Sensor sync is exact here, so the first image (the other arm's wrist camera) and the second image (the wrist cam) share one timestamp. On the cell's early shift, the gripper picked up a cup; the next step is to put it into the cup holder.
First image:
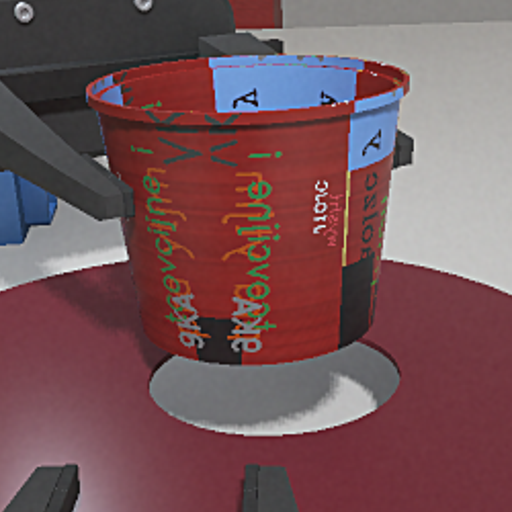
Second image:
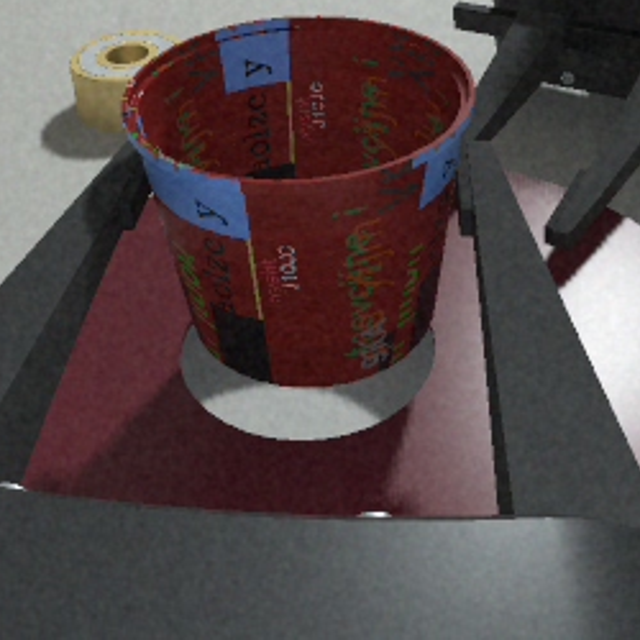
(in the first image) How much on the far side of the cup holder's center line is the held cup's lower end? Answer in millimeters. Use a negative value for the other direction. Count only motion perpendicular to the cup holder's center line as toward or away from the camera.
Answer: 0.4
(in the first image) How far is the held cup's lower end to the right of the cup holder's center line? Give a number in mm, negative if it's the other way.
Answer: -2.9
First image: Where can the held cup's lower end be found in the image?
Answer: (258, 316)
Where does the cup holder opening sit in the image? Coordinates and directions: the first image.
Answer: (274, 373)
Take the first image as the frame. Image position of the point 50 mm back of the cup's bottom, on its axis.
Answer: (248, 83)
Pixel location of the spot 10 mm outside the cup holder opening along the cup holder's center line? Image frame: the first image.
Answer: (272, 332)
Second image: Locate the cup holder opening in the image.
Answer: (306, 344)
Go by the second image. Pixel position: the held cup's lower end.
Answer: (313, 301)
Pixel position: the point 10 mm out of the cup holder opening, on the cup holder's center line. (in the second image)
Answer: (303, 310)
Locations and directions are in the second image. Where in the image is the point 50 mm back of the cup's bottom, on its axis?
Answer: (297, 88)
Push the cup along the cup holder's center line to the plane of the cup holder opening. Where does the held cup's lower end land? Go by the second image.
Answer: (317, 349)
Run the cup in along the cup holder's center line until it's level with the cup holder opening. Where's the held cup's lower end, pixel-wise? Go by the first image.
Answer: (261, 373)
